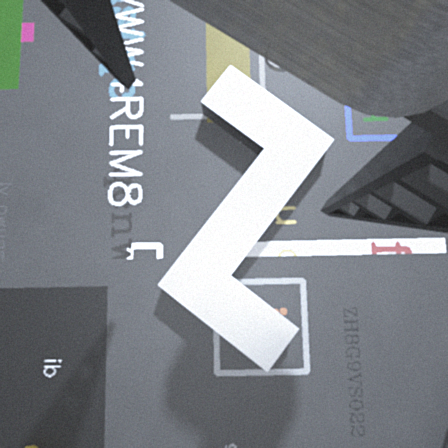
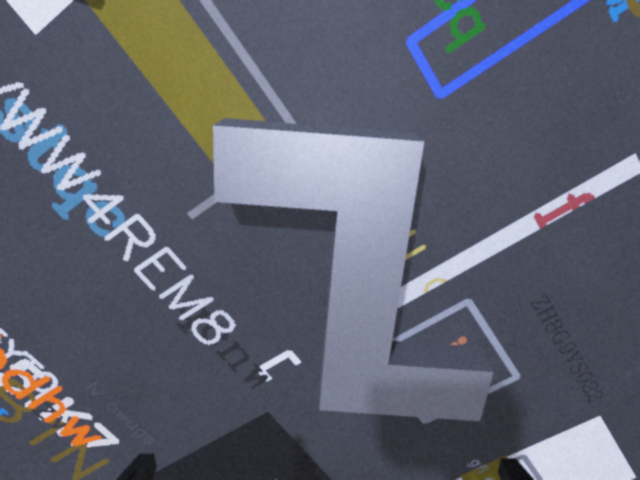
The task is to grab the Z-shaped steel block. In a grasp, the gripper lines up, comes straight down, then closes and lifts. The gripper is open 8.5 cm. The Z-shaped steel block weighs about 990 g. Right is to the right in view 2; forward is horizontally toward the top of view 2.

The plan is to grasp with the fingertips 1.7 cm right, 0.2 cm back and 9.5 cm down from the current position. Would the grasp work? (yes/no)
yes
